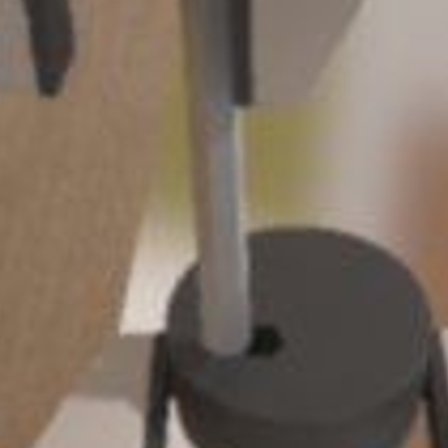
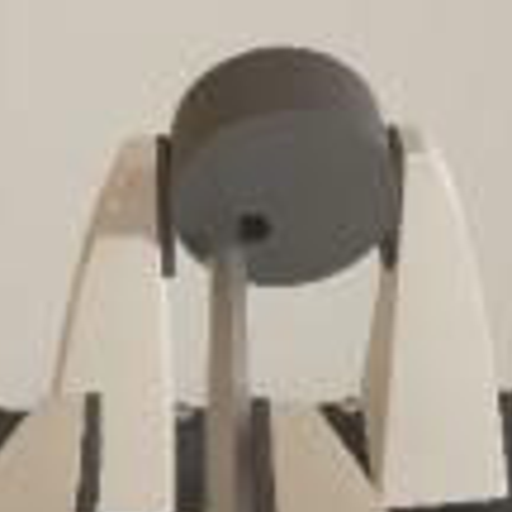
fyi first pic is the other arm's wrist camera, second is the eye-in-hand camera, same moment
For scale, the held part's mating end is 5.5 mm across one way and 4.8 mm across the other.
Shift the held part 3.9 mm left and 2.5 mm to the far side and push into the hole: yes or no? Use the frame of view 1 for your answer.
No. That move goes the wrong way. Swing the held part's rear end 8° to the near side, pivoting on its tip. Twist it 23° clockwise, as seen from its rear end. Move the held part 3.9 mm right and 2.5 mm to the far side. Then push it straight in.
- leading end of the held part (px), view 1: [227, 342]
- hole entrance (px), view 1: [260, 341]
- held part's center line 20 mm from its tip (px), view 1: [218, 202]
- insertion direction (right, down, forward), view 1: [0.00, 0.87, 0.49]
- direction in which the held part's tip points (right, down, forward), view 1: [0.02, 0.93, 0.36]
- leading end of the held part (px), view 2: [226, 257]
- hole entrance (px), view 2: [252, 229]
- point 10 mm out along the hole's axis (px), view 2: [255, 277]
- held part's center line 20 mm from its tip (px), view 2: [227, 347]
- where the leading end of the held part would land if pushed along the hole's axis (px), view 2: [225, 244]
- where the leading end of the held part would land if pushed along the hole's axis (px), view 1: [228, 358]
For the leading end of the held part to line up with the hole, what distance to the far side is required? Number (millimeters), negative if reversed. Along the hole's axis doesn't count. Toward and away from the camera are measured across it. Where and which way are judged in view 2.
-2.6
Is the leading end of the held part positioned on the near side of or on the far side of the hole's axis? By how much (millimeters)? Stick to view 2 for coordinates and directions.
2.6 mm to the far side
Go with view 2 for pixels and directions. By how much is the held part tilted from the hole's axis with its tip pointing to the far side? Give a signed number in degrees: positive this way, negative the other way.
8
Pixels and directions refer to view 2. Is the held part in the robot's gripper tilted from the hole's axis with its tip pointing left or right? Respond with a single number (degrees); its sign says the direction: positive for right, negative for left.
1
